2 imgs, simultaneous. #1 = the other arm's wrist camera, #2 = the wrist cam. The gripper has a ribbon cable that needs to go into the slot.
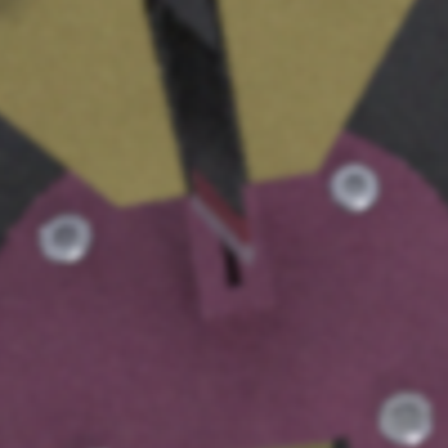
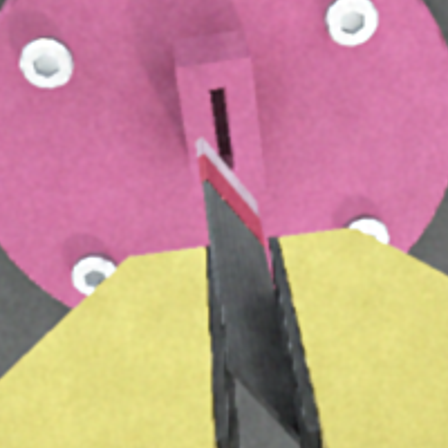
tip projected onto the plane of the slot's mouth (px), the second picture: (222, 144)
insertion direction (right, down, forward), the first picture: [-0.03, 0.51, 0.86]
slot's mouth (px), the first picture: (227, 245)
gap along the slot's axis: 6.1 mm
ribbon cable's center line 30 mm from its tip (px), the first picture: (199, 81)
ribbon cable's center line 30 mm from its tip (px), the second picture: (255, 336)
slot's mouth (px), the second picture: (222, 131)
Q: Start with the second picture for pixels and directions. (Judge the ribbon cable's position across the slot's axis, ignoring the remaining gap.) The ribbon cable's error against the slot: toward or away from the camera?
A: Away
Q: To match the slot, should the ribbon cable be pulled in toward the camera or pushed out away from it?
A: Pulled in
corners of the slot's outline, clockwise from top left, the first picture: (214, 207), (227, 205), (241, 284), (227, 287)
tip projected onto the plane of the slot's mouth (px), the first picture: (228, 258)
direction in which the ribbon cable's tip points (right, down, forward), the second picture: [-0.06, -0.38, 0.92]
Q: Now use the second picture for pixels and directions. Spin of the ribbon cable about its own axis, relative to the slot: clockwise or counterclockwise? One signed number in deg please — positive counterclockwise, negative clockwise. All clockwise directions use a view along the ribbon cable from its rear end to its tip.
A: 29.2
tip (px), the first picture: (224, 235)
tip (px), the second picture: (226, 171)
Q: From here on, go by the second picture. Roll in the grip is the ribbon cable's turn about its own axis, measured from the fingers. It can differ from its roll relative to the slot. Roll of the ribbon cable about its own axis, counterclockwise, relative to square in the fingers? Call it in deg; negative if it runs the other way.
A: 29.3
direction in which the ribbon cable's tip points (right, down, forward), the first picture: [-0.02, 0.57, 0.82]
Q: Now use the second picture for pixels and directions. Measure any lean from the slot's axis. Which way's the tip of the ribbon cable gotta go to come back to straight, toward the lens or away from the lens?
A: Toward
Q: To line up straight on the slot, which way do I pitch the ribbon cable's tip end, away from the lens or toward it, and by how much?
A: Toward the lens, 4.1°
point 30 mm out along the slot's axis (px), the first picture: (203, 115)
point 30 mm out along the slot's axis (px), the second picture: (246, 293)
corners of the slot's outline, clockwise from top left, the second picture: (209, 91), (223, 89), (234, 170), (221, 172)
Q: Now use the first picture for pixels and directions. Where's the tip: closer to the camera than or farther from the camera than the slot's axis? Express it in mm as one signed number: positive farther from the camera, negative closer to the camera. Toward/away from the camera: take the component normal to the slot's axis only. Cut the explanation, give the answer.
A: -1.8
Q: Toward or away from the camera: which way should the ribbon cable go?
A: Away from the camera
